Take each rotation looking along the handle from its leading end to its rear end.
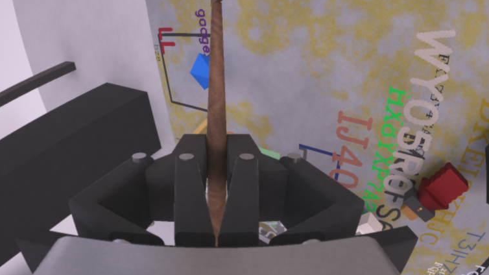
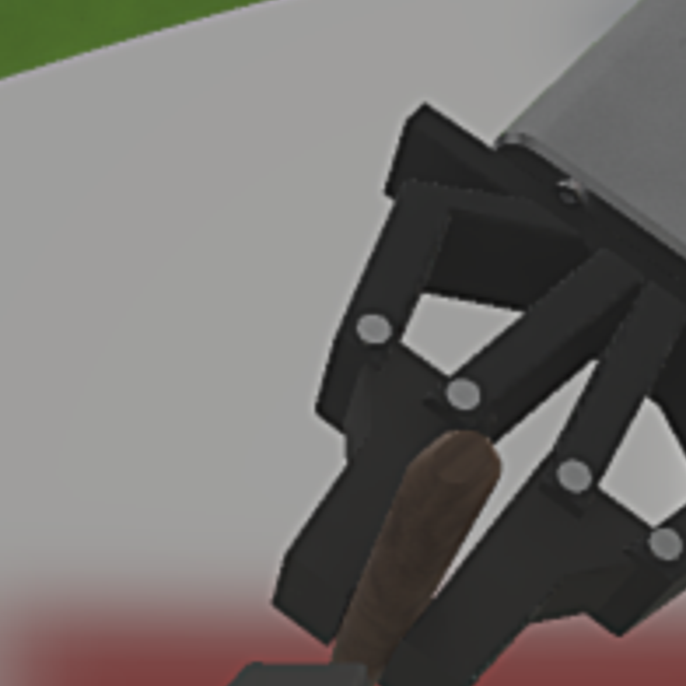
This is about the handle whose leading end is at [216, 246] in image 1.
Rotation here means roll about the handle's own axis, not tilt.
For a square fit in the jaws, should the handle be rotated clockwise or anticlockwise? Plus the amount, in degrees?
anticlockwise, 9°
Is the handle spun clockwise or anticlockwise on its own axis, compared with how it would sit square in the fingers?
clockwise
